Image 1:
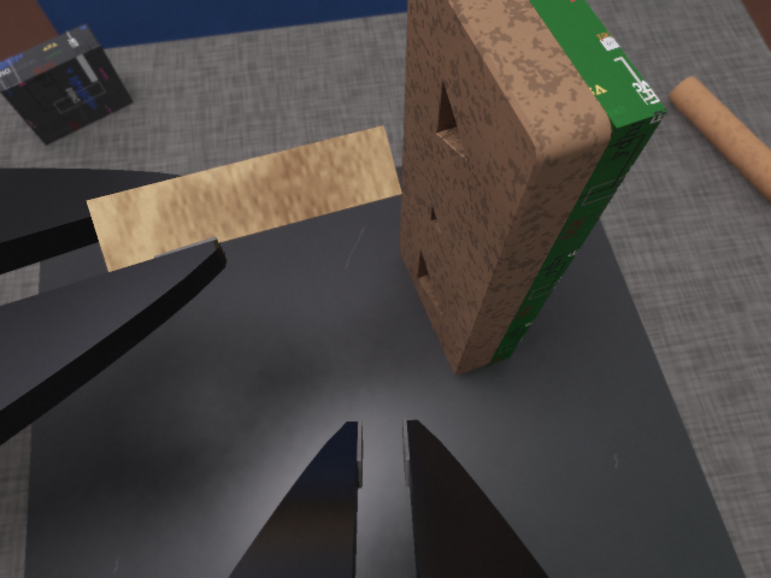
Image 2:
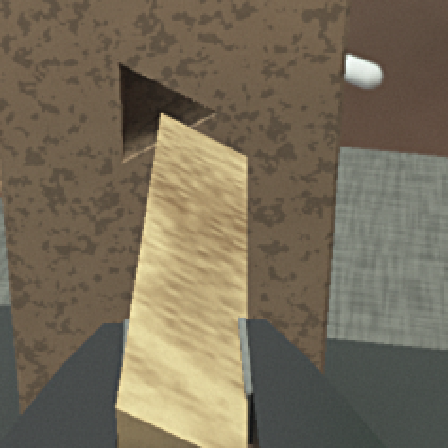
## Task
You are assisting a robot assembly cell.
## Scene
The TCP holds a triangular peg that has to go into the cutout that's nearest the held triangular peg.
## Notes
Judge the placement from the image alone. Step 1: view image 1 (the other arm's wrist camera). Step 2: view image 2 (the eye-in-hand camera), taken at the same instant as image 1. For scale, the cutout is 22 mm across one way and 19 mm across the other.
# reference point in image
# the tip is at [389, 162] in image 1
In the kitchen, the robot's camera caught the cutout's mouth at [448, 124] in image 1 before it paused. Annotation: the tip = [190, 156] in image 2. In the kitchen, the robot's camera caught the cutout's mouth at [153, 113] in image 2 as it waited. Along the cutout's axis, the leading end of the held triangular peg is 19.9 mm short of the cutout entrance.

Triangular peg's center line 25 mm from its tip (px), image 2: [183, 233]
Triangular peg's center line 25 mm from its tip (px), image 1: [297, 186]
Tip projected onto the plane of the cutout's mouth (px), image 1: [459, 140]
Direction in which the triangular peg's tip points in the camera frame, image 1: [0.96, -0.27, 0.11]
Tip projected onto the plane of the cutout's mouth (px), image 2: [188, 105]
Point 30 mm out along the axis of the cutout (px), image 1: [345, 157]
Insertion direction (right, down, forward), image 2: [-0.01, -0.43, 0.90]
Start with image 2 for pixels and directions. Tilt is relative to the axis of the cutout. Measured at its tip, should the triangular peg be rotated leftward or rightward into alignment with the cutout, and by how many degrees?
Leftward, 4°
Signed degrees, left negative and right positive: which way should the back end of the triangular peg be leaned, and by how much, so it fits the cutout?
+4°
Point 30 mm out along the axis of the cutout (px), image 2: [151, 193]
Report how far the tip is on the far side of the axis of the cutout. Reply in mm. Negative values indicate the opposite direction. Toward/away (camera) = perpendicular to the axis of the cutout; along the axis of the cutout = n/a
-1.7
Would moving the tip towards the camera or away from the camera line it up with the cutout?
Away
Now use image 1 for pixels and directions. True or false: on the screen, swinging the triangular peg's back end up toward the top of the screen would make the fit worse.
True
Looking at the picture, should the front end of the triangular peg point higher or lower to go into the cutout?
higher
